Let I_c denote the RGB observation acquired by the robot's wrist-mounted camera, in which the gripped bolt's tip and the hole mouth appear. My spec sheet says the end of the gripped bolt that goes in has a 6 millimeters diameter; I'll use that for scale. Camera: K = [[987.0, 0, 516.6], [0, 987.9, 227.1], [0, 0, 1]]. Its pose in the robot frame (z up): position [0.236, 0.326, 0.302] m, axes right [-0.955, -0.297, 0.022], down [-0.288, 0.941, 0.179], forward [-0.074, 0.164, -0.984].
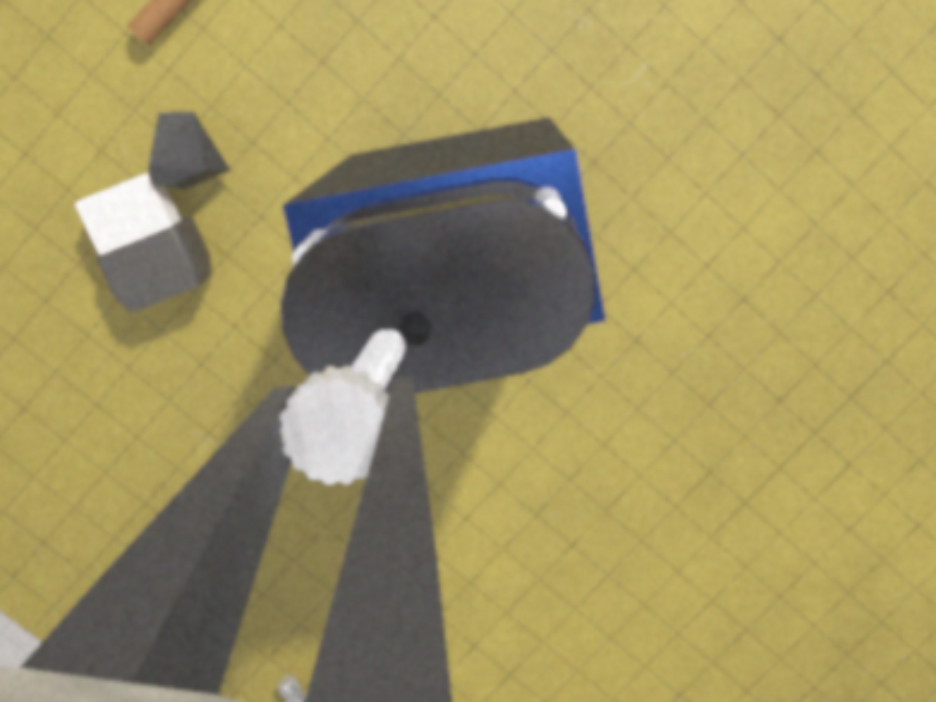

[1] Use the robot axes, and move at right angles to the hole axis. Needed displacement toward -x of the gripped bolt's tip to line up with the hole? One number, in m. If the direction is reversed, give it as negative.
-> 0.0035
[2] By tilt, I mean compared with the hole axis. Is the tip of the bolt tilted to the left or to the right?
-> The tip is tilted to the right.
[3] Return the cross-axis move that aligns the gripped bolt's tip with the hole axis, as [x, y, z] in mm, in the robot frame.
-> [-3.5, -1.3, 0.0]
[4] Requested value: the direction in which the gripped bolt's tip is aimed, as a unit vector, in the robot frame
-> [-0.07, 0.00, -1.00]
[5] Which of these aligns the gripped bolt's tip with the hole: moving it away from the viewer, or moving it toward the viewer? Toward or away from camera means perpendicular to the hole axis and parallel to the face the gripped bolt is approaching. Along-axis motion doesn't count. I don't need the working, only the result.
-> toward
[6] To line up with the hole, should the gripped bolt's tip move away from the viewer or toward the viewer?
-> toward
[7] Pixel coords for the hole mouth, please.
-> [414, 329]
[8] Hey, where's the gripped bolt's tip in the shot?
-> [387, 346]
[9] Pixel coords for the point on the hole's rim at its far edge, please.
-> [409, 345]
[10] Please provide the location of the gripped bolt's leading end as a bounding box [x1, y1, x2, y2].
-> [370, 329, 404, 362]
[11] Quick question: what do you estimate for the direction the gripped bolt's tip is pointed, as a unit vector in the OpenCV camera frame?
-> [0.04, -0.16, 0.99]
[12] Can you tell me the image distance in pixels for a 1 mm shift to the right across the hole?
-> 5.6
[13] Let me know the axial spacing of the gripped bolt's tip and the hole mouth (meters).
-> 0.0095 m
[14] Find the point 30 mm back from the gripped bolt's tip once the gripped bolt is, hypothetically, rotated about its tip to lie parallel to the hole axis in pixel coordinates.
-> [364, 410]
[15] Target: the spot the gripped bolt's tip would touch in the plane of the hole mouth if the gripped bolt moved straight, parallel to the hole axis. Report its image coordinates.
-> [393, 330]
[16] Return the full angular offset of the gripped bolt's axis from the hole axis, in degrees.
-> 4 degrees
